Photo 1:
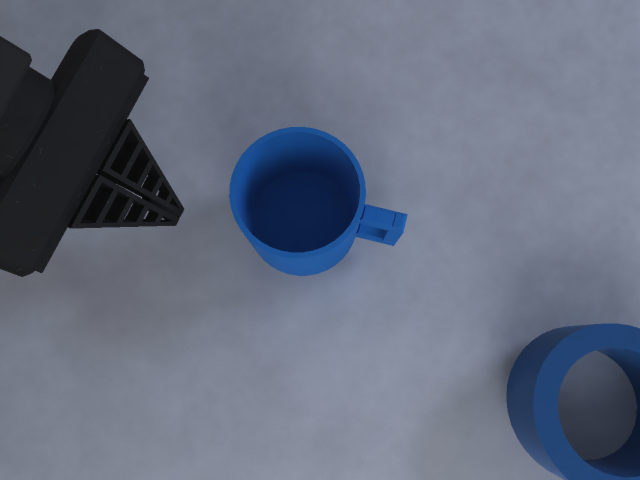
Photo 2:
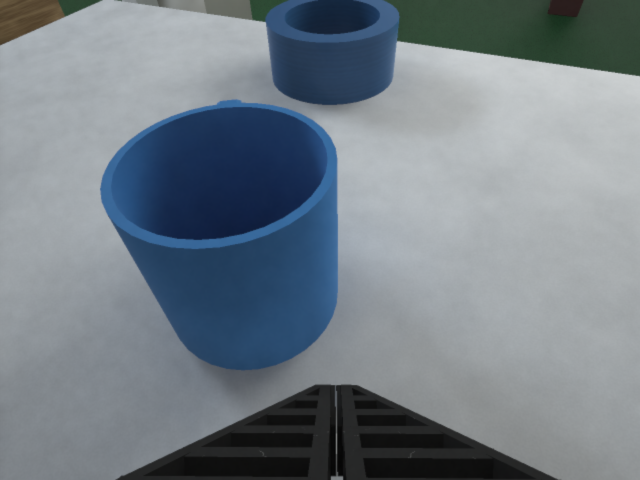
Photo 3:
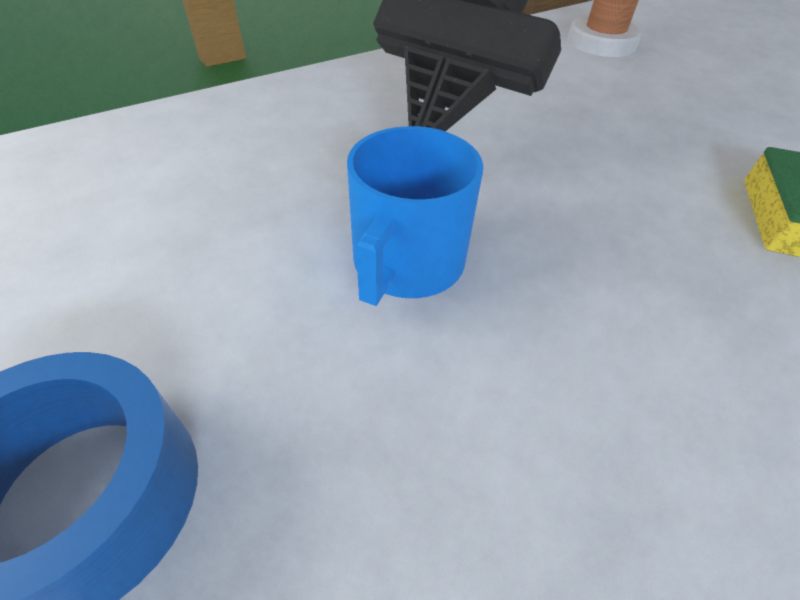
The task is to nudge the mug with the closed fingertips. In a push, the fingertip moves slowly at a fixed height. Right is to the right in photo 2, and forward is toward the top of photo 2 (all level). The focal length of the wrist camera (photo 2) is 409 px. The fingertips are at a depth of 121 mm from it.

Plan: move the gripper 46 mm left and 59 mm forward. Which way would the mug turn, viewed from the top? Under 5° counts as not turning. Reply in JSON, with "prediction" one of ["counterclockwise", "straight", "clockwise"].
{"prediction": "clockwise"}

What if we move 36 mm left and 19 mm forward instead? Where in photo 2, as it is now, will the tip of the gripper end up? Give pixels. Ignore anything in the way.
(226, 349)

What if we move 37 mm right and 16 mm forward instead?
(449, 352)

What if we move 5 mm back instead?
(336, 422)

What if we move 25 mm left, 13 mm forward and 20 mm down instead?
(264, 391)

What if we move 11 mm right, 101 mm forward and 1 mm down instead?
(353, 187)

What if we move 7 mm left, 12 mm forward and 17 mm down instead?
(314, 387)

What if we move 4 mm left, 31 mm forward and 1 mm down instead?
(321, 317)
